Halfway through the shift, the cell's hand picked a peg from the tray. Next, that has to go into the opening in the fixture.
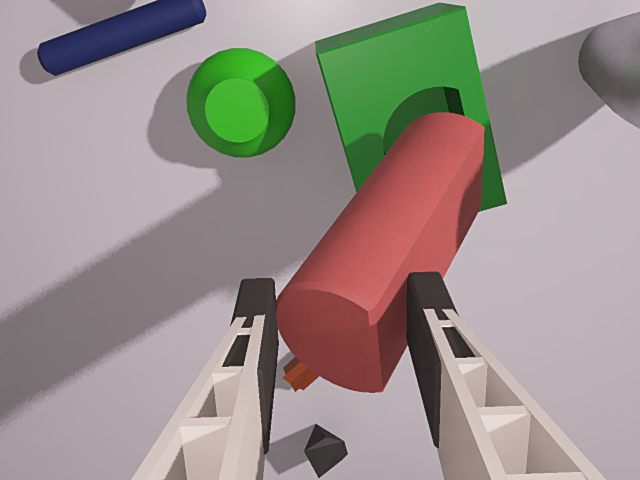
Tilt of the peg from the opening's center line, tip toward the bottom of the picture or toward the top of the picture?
up
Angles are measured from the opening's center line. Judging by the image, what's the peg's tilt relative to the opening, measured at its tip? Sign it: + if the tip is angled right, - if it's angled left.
28°
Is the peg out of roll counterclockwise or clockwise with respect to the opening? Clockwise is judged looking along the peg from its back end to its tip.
clockwise
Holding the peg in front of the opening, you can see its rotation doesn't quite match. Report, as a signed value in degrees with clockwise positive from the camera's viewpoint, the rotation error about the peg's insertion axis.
+15 degrees
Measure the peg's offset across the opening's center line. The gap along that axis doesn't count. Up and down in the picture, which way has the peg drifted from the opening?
Down
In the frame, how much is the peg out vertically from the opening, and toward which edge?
3 mm, toward the bottom edge
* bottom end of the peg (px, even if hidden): [451, 161]
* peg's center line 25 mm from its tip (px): [422, 208]
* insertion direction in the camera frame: [-0.01, -0.36, 0.93]
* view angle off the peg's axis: 38 degrees
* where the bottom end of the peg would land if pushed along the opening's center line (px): [444, 151]
